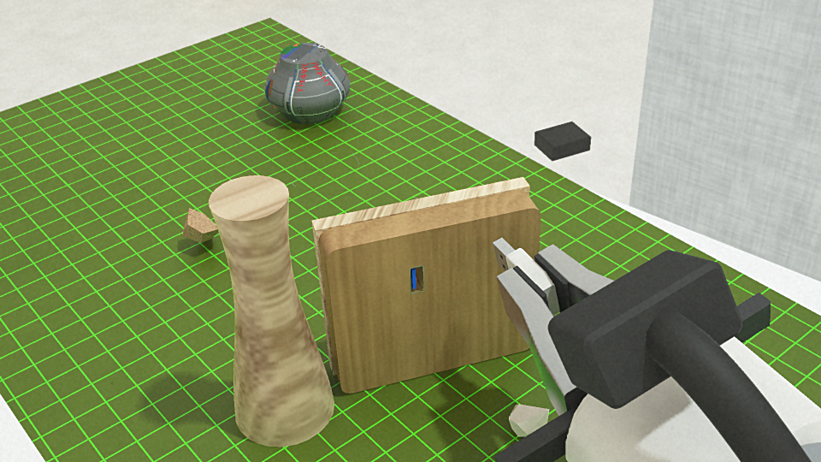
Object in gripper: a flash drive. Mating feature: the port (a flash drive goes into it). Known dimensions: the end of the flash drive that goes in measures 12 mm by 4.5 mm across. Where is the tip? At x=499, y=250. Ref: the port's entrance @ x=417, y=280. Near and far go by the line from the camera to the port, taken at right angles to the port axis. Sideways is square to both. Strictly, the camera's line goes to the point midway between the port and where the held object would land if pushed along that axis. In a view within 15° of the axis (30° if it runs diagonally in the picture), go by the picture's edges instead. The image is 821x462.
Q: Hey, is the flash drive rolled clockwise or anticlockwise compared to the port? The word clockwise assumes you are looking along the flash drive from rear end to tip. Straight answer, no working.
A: Anticlockwise
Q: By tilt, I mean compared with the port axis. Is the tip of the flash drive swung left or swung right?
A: It's swung left.
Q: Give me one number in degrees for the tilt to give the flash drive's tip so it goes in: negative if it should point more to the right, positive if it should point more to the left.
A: -10°
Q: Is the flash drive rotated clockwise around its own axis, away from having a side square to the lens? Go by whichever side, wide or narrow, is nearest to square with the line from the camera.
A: Yes
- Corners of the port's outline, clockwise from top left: x=410, y=268, x=422, y=266, x=423, y=291, x=411, y=293
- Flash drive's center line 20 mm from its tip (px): x=528, y=279
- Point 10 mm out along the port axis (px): x=424, y=295
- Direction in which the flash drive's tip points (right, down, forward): [-0.45, -0.51, 0.73]
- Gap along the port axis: 8.1 mm
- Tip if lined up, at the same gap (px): x=423, y=292
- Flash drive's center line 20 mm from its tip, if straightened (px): x=519, y=282
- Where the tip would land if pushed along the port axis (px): x=492, y=238
